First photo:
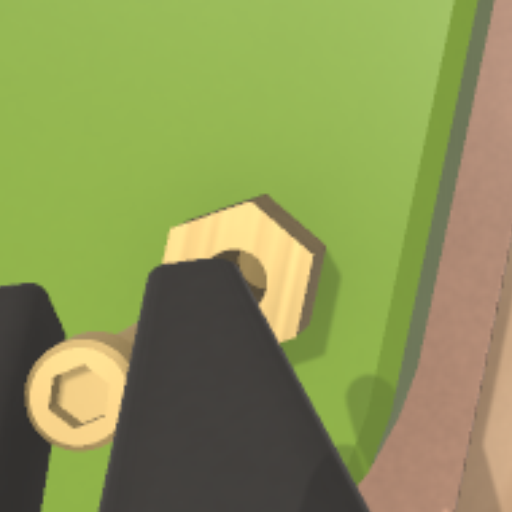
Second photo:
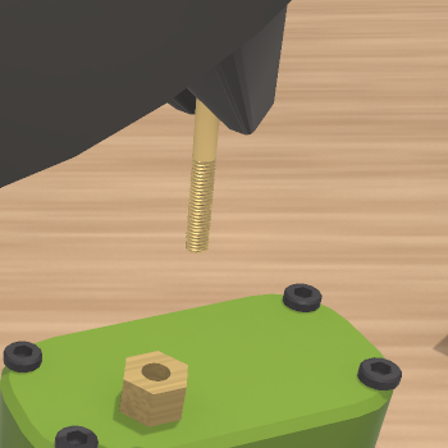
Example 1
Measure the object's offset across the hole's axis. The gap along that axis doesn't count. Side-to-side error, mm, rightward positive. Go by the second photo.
2.8 mm
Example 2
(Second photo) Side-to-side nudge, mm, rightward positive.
-2.8 mm
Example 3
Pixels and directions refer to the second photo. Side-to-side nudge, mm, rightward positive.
-2.8 mm
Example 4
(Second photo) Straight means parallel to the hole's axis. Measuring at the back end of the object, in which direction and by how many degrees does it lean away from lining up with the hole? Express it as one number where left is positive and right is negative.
+4°
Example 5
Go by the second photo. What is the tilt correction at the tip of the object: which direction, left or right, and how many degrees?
Left, 4°
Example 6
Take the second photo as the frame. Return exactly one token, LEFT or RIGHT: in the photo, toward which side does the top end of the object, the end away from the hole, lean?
LEFT
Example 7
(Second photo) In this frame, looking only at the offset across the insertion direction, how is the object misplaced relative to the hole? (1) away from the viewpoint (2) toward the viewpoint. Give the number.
2
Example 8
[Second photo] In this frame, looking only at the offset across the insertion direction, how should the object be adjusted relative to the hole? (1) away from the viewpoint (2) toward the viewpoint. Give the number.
1
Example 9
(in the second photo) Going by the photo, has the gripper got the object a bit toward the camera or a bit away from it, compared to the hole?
A bit toward the camera, 1.3 mm.
